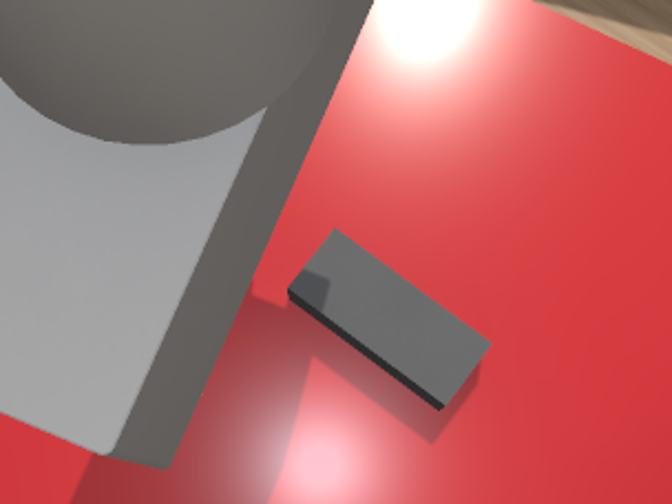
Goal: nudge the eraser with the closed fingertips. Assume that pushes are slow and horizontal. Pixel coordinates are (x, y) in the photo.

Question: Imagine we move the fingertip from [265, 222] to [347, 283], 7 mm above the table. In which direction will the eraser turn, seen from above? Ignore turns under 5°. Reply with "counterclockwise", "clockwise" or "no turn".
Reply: no turn
